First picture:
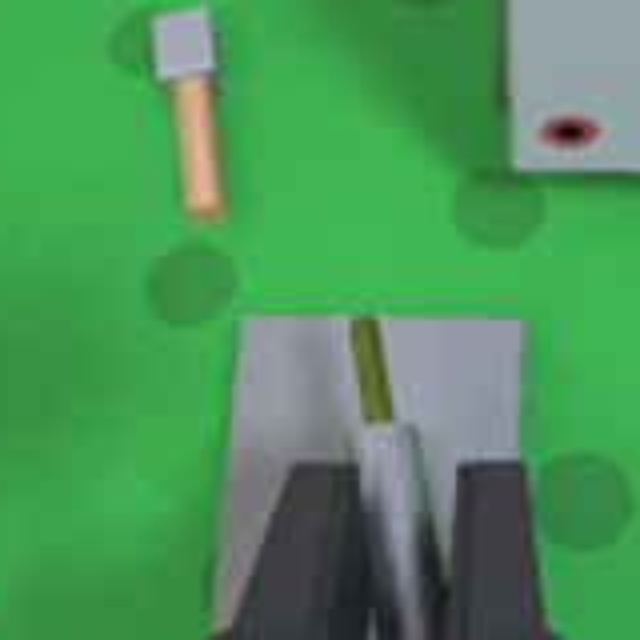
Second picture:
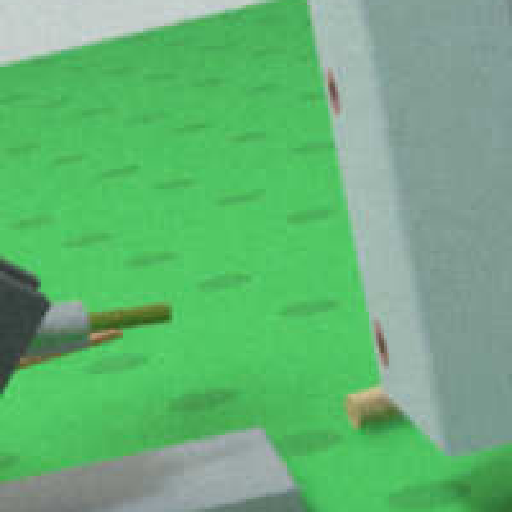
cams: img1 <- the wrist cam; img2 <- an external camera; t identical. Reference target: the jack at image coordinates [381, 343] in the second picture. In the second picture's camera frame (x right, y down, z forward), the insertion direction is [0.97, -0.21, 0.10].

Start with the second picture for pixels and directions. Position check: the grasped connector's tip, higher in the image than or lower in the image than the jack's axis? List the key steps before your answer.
Leading end at (169, 311), jack at (381, 343)
Gap along the axis ≈ 34.9 mm
Pushed straight in, it lands at (341, 273)
Its miss has a component of 77.2 px toward the top of the picture
Scale that way ≈ 5.26 px/mm
Offset = 77.2 / 5.26 = 14.7 mm
So: Higher

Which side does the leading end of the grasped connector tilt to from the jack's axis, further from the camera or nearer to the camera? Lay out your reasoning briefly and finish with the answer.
If it were straight, the grasped connector would be seen about 84° from end-on
It's seen about 72° from end-on
Its back end leans 84 - 72 = 12° nearer to the camera, so its leading end points further from the camera
So: Further

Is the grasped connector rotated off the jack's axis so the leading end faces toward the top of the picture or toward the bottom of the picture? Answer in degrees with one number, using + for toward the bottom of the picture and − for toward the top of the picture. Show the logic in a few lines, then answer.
Leading end at (169, 311)
20 mm back along its center line: (72, 326)
If it were straight, that would be at (70, 333)
The difference has a component of 6.7 px toward the top of the picture
At about 5.18 px/mm, that's 6.7 / 5.18 = 1.3 mm
Its back end leans asin(1.3 / 20) = 4° that way, so its leading end points toward the bottom of the picture
So: +4

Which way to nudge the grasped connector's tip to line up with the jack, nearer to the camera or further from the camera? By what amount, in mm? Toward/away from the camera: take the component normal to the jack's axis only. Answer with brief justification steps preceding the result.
The second picture: leading end at (169, 311), jack at (381, 343)
The first picture: leading end at (363, 320), jack at (569, 132)
Let g be the gap along the axis, d the offset away from the second picture's camera, and s the offset downward in the second picture
s ≈ -14.7 mm
In the second picture it looks 38.8 mm out along the axis: 0.98 g + 0.18 d = 38.8
In the first picture it looks -28.1 mm across the axis (right is positive): -0.98 d + 0.19 s = -28.1
Solving: g = 34.8 mm, d = 25.8 mm
So: 25.8 mm nearer
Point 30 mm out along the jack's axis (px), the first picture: (572, 312)
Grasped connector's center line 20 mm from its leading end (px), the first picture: (384, 452)
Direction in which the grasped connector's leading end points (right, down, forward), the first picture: [-0.19, -0.92, 0.34]
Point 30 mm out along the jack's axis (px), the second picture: (225, 379)
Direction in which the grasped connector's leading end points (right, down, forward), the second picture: [0.95, -0.11, 0.29]
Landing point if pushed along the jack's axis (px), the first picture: (374, 103)

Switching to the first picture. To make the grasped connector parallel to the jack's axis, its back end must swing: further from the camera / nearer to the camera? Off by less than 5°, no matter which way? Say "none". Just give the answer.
Further

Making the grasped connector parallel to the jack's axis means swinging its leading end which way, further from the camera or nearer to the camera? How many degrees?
7° nearer
